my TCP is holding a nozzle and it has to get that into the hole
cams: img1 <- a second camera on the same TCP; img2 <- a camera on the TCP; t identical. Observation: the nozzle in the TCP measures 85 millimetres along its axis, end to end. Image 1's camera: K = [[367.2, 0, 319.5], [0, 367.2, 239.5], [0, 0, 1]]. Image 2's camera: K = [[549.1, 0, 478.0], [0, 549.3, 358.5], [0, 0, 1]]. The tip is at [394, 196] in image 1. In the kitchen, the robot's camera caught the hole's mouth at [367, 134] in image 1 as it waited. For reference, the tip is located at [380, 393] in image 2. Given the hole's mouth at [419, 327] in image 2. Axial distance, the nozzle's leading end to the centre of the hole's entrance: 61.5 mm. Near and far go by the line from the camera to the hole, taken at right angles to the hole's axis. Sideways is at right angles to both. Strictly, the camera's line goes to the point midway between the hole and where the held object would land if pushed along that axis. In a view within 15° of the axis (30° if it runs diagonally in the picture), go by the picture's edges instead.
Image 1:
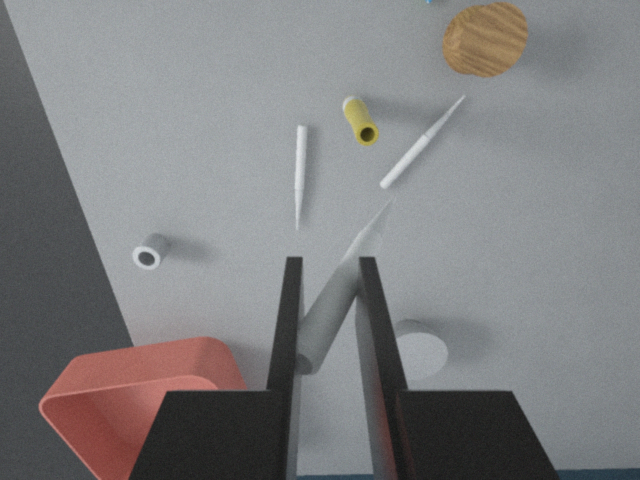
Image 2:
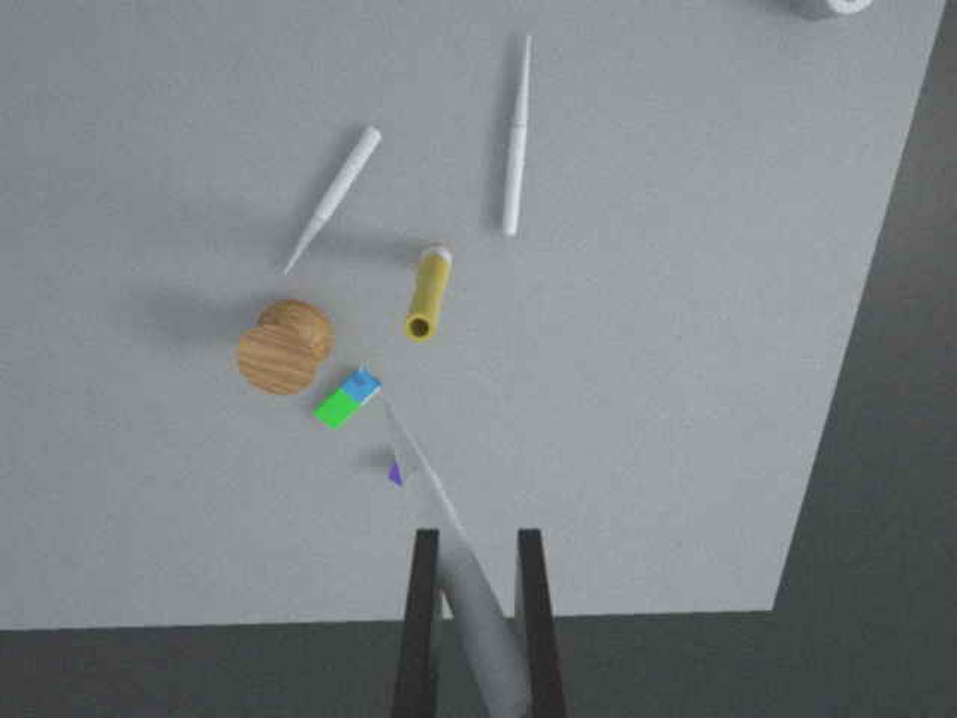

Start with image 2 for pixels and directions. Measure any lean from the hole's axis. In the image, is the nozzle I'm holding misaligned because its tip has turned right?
No
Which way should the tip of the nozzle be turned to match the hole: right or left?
Right
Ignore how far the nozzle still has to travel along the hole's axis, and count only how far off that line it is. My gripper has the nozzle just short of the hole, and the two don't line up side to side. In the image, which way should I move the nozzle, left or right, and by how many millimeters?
Right, 5.6 mm
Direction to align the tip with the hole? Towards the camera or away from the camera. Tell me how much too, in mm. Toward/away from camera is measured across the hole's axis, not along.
away, 7.0 mm
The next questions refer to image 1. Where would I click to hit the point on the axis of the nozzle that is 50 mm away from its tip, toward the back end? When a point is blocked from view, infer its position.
[355, 264]
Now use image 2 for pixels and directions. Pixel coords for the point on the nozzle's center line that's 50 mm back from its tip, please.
[441, 530]
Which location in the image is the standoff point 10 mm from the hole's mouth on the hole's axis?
[416, 339]
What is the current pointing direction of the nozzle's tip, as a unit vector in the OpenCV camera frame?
[-0.36, -0.43, 0.83]
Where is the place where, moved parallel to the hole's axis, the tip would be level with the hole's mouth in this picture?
[408, 306]
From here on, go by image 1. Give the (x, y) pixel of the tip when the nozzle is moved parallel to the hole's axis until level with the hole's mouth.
[372, 151]
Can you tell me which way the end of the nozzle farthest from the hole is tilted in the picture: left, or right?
Left
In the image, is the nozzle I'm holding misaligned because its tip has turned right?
Yes
